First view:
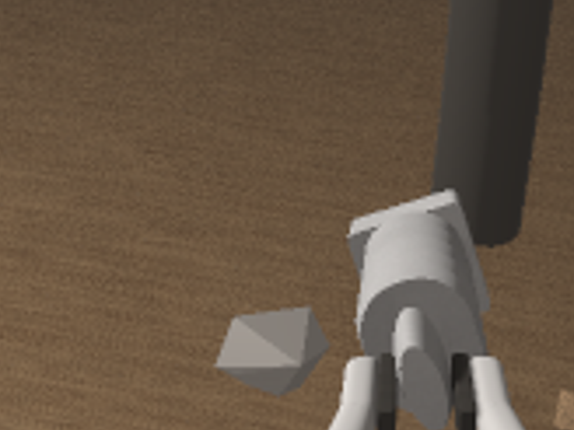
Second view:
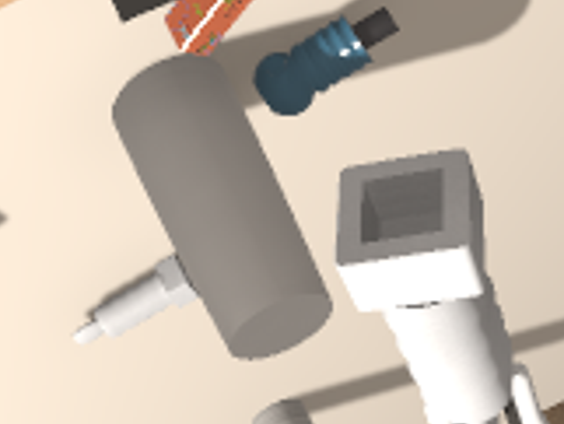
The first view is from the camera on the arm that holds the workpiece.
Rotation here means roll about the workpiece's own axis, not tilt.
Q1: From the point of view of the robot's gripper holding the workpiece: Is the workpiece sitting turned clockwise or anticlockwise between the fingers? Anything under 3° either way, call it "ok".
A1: anticlockwise
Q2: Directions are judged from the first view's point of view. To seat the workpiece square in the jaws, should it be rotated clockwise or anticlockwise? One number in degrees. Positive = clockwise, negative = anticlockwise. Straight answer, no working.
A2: 18
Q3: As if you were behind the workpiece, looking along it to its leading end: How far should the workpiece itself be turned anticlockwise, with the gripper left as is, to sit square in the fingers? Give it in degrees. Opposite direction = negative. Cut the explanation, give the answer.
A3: -18
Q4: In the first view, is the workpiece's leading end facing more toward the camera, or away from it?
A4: away
